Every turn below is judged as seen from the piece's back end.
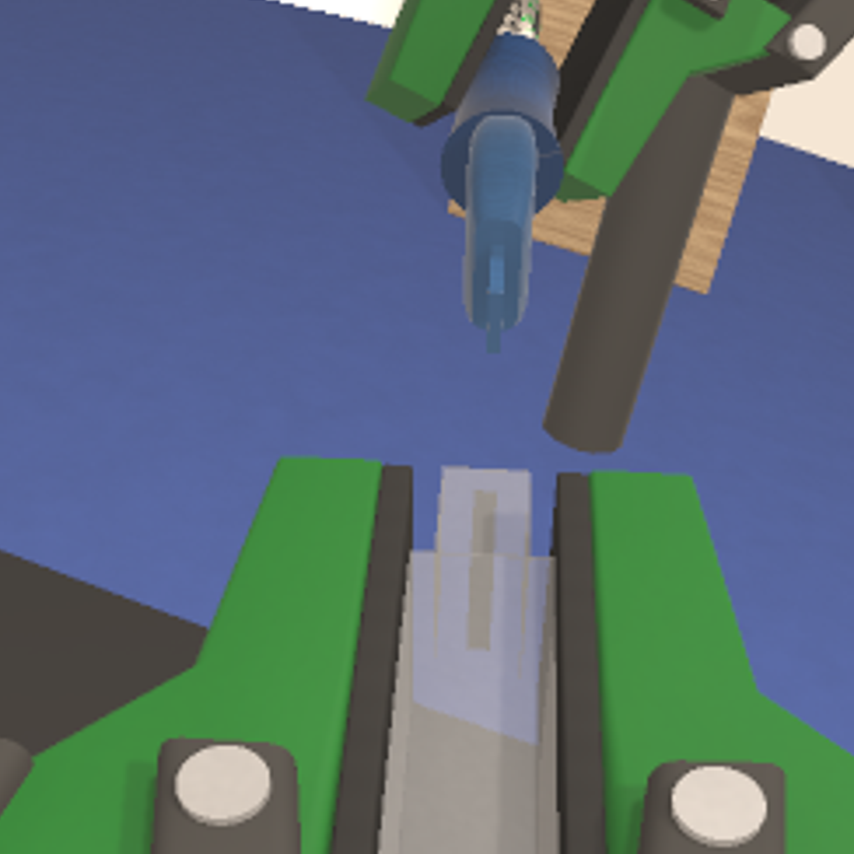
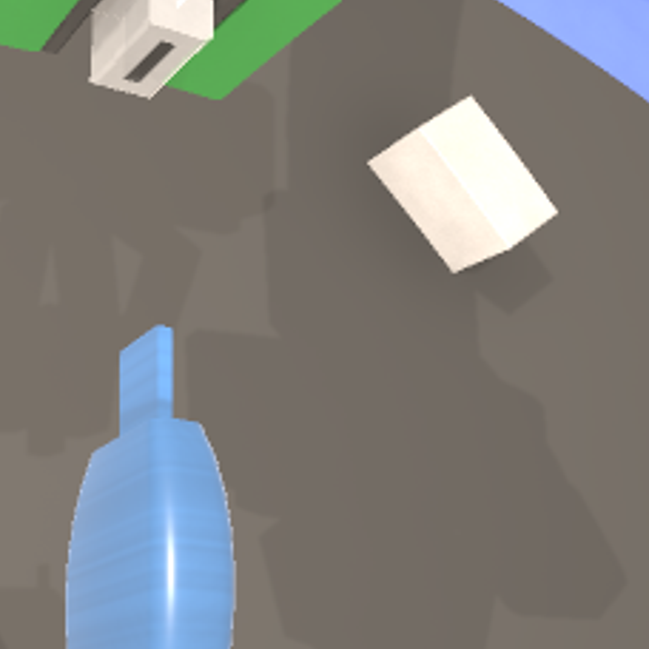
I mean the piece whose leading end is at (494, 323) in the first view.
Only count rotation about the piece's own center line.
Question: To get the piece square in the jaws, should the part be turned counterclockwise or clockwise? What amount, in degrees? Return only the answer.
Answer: Counterclockwise, 27.2°
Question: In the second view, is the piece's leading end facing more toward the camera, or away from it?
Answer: Away
